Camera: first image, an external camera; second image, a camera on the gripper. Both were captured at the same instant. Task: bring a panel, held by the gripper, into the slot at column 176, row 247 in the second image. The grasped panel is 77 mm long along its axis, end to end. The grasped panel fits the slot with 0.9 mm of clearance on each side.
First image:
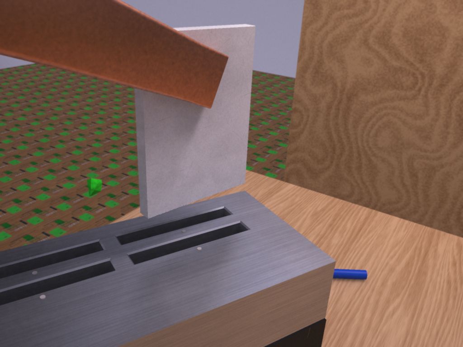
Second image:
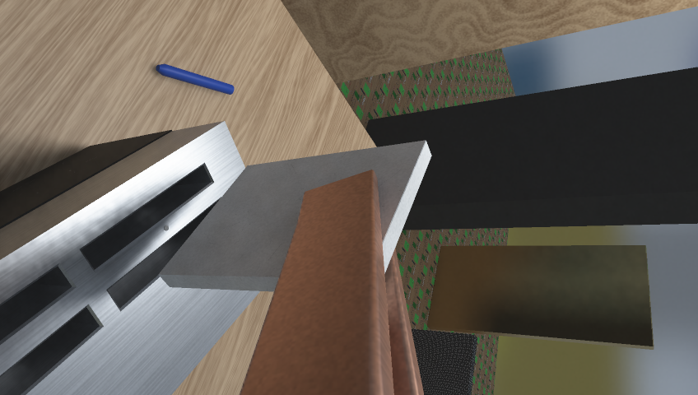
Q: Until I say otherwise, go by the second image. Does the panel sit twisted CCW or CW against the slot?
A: It sits twisted 10° CCW.

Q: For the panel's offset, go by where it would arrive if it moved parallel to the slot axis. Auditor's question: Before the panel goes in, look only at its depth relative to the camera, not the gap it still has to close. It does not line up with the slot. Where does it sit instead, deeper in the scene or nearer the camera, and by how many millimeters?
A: Deeper in the scene, 1.0 mm

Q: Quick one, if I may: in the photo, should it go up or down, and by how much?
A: Down, 9.9 mm

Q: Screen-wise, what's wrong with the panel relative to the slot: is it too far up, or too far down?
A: It's too far up on the screen.

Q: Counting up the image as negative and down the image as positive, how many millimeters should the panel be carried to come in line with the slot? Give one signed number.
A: +9.9 mm
